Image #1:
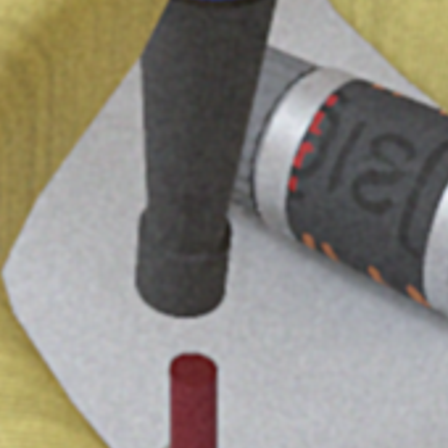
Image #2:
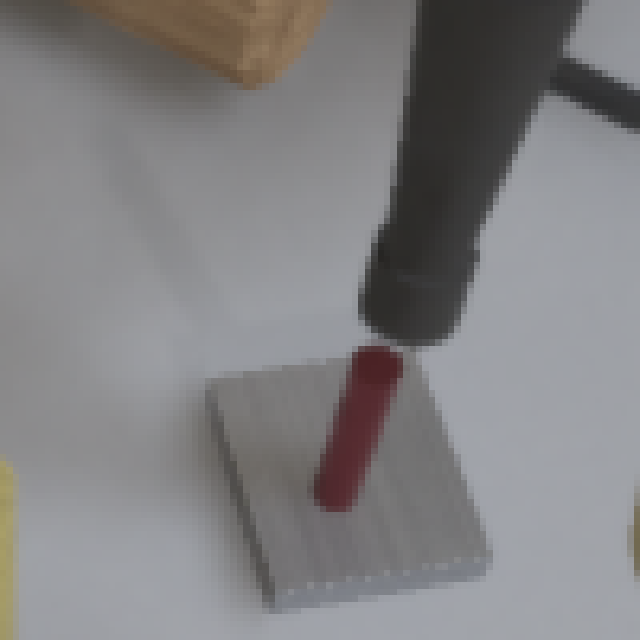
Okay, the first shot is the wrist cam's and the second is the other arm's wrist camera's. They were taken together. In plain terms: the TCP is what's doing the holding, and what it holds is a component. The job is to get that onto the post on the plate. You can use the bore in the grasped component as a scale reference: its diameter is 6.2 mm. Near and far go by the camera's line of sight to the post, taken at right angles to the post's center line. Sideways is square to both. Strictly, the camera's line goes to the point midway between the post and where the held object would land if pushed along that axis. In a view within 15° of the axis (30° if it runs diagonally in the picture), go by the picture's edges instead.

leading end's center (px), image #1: (179, 285)
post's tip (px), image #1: (193, 369)
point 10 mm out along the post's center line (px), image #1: (193, 300)
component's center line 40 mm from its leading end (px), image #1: (205, 2)
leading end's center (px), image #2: (407, 312)
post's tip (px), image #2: (377, 364)
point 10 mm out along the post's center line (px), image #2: (396, 310)
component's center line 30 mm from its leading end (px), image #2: (474, 84)
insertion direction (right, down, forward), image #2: [-0.02, 0.51, 0.86]
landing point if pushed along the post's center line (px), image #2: (386, 375)
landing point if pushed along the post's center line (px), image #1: (180, 364)

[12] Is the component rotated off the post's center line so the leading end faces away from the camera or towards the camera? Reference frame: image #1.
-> away

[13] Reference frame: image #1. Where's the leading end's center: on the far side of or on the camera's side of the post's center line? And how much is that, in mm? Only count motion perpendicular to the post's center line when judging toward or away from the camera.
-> far side, 0.6 mm

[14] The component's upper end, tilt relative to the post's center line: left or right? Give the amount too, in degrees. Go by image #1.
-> right, 4 degrees

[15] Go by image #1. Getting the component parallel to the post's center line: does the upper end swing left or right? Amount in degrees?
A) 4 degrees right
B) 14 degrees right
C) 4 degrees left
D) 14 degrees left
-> C
